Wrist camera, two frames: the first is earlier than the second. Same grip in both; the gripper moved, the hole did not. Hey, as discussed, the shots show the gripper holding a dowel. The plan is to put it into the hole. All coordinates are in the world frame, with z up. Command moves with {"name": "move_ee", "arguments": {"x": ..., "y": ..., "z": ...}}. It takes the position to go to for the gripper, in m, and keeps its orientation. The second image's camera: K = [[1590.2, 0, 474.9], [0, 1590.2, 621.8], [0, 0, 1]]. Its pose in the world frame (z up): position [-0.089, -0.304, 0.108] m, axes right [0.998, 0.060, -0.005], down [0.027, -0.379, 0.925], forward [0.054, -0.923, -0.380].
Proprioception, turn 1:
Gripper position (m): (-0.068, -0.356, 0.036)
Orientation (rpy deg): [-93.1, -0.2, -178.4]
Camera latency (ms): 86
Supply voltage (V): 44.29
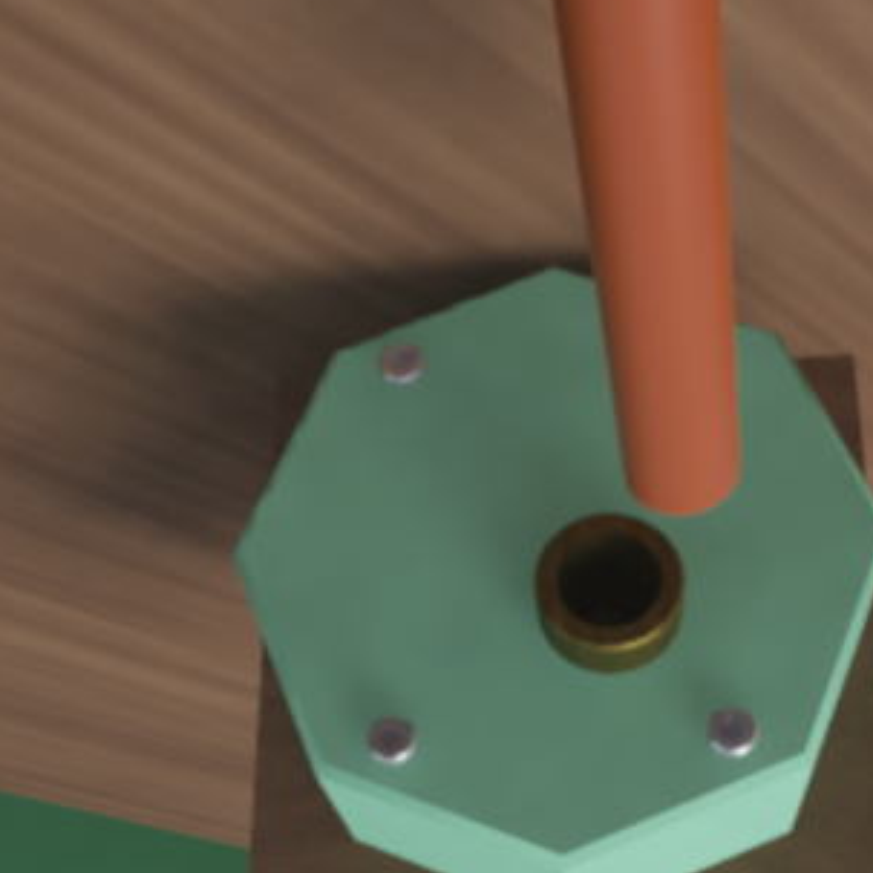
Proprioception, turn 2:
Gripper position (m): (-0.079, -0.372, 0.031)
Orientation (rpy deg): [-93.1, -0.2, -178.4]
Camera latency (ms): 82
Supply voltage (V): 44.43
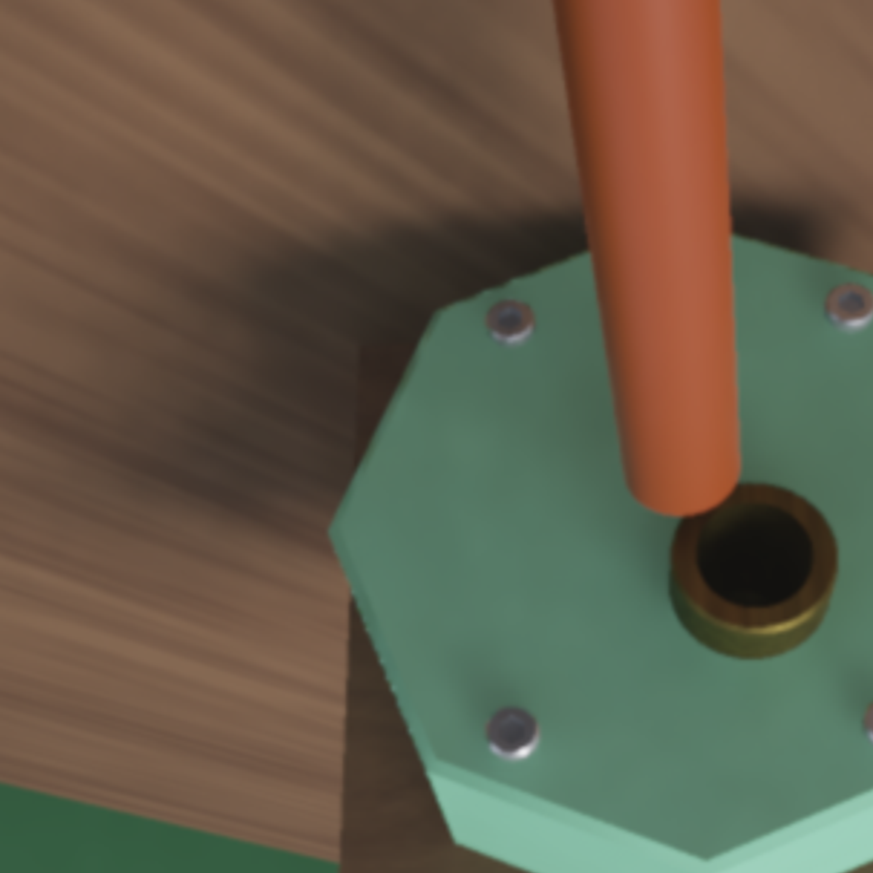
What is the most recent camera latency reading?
82 ms

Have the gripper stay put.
{"name": "move_ee", "arguments": {"x": -0.079, "y": -0.372, "z": 0.031}}

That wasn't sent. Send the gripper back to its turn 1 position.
{"name": "move_ee", "arguments": {"x": -0.068, "y": -0.356, "z": 0.036}}
